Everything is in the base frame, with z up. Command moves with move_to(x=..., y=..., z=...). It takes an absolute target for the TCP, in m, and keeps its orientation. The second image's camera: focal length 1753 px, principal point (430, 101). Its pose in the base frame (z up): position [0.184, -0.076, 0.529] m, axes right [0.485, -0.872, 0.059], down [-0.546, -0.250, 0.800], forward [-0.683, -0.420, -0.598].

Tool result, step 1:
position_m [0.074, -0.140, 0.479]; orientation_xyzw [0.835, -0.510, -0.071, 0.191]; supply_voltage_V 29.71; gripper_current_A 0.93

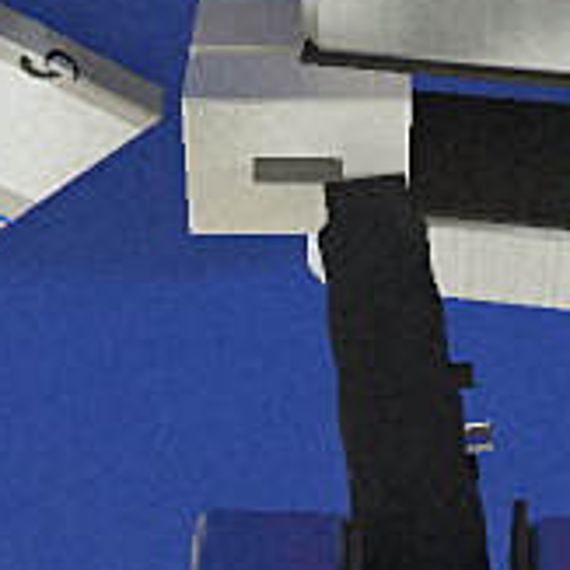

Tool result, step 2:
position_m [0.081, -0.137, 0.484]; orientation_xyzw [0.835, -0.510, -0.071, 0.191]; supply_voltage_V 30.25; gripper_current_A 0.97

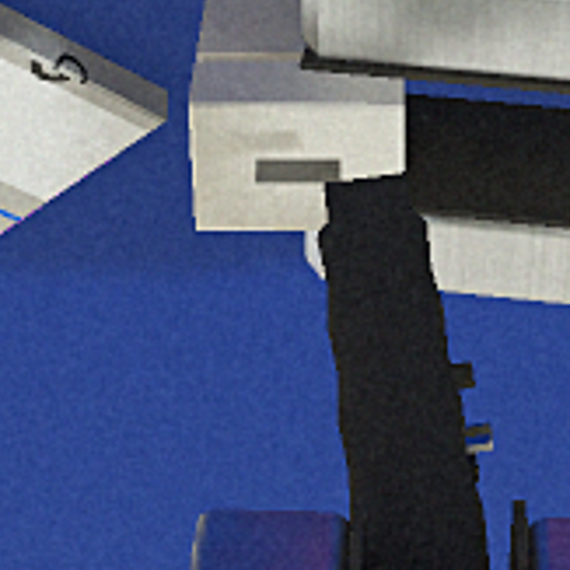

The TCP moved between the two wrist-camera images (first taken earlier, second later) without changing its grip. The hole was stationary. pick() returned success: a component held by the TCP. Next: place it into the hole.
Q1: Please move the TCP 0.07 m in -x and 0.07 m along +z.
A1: move_to(x=0.011, y=-0.137, z=0.554)
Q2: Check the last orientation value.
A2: [0.835, -0.510, -0.071, 0.191]
